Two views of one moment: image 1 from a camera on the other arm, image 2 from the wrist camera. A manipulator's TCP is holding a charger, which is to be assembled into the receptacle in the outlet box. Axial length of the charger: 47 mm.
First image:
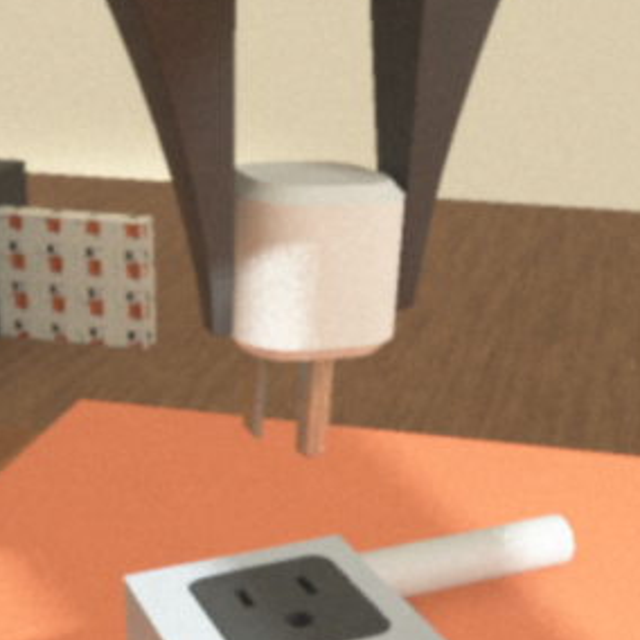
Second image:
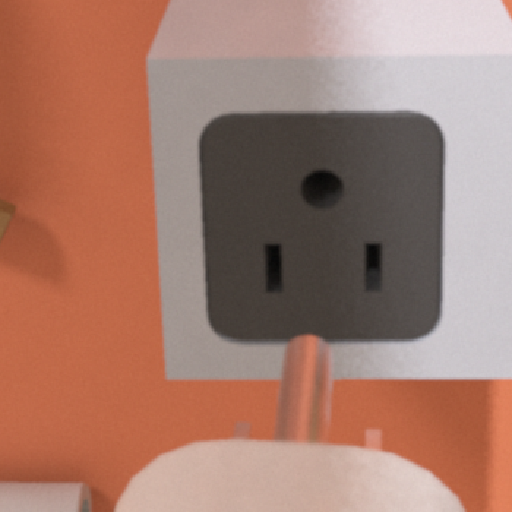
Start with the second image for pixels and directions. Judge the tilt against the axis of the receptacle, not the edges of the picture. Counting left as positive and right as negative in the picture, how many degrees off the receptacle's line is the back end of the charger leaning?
2.9°

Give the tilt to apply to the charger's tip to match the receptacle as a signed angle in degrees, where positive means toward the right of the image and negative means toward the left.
-2.9°

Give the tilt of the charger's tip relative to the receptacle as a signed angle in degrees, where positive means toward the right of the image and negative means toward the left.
+2.9°

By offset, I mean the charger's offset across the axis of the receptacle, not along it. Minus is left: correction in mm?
1.6 mm
